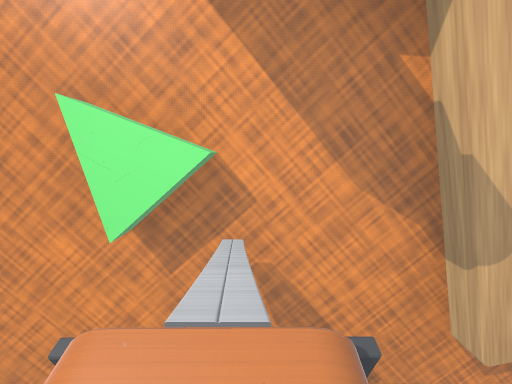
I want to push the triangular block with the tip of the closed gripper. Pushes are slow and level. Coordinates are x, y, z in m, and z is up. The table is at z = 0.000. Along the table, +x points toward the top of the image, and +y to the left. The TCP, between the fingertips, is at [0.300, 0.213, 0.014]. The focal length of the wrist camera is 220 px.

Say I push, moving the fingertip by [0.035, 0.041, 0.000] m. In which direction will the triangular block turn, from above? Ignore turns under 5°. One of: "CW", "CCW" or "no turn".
no turn

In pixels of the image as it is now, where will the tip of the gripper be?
[151, 179]

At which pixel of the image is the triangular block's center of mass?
[136, 164]

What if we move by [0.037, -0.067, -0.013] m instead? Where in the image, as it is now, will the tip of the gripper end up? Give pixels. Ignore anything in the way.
[348, 174]
